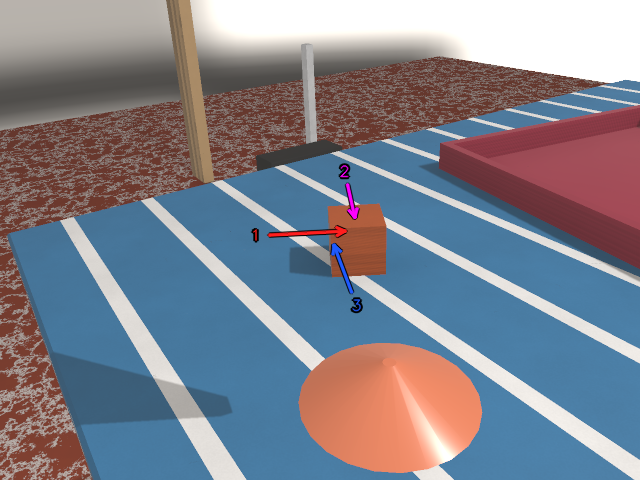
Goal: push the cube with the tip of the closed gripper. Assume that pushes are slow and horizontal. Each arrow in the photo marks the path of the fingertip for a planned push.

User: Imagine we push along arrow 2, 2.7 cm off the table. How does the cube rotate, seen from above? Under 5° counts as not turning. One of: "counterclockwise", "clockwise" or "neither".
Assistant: neither
